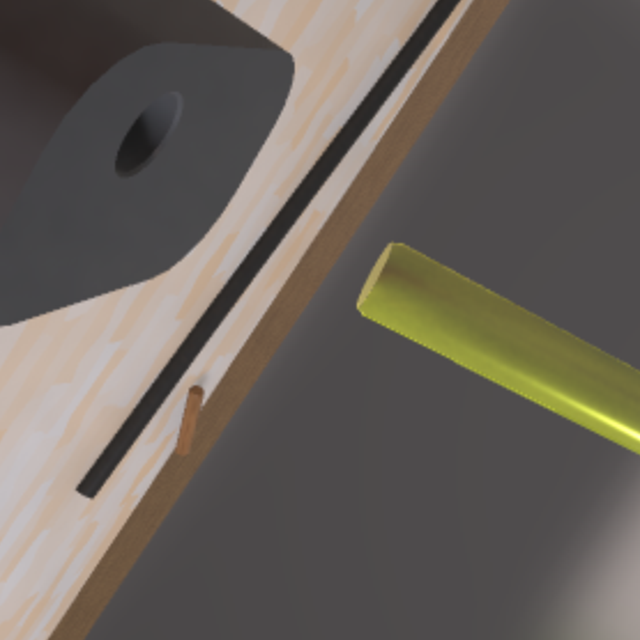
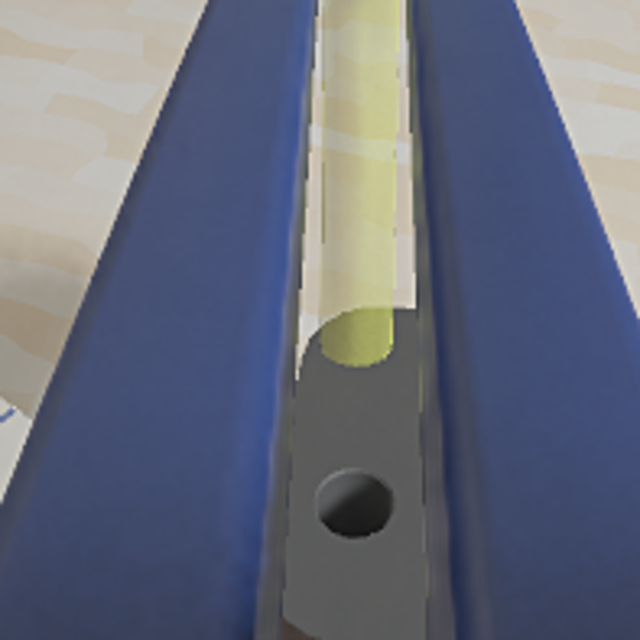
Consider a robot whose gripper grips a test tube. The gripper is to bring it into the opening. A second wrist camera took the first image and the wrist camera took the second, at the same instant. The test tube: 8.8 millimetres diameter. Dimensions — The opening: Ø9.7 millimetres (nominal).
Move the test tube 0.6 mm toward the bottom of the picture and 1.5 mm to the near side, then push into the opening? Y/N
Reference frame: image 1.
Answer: No. Tilt the test tube's rear end 6 degrees toward the bottom of the picture and 15 degrees to the near side, pivoting on its leading end. Then make that move, and guide it straight in.
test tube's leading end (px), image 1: [374, 275]
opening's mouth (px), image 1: [149, 135]
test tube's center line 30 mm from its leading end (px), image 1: [615, 400]
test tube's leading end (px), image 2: [356, 348]
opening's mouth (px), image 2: [354, 502]
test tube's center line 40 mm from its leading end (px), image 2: [361, 27]
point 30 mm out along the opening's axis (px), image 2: [356, 327]
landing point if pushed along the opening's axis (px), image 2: [354, 491]
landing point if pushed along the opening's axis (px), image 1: [157, 133]
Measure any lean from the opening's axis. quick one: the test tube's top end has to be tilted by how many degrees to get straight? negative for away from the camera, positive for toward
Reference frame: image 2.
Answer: +16°
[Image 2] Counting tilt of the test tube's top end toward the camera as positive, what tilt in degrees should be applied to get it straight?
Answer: 16°
